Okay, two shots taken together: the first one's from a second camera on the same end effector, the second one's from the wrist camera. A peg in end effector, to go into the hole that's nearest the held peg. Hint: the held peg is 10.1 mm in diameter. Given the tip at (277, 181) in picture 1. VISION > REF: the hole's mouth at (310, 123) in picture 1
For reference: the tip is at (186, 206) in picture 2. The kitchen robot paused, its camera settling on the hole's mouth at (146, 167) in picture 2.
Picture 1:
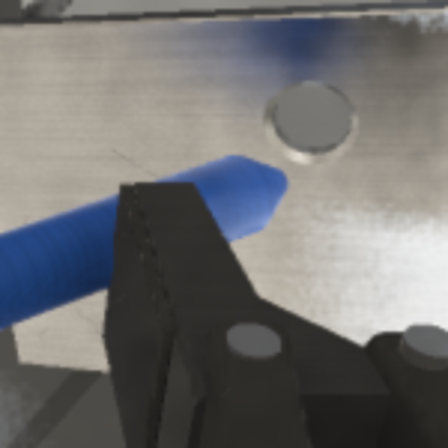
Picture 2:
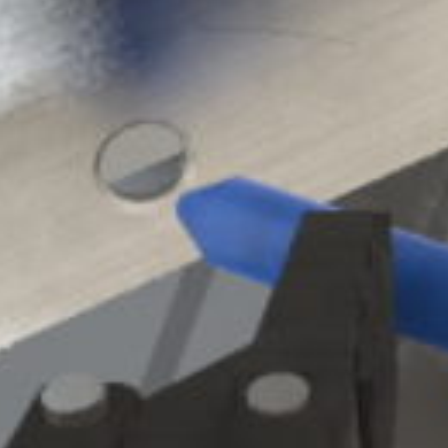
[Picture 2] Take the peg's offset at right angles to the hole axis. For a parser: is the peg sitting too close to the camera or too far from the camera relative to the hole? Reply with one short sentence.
It is too close to the camera.
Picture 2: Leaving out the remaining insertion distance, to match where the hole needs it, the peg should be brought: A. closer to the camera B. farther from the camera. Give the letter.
B
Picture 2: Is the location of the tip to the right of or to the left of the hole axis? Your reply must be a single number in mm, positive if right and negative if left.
2
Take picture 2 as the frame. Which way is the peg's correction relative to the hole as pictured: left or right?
Left
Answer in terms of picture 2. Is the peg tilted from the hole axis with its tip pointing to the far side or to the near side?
Near side
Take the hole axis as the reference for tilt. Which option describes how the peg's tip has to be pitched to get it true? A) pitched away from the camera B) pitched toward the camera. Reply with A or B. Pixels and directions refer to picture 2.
A
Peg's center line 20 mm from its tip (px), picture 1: (156, 225)
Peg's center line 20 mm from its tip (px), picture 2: (334, 258)
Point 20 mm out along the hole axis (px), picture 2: (192, 251)
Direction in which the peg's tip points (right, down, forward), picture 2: [-0.86, -0.29, 0.42]
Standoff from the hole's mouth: 14 mm
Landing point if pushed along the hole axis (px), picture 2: (154, 151)
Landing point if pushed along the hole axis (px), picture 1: (298, 134)
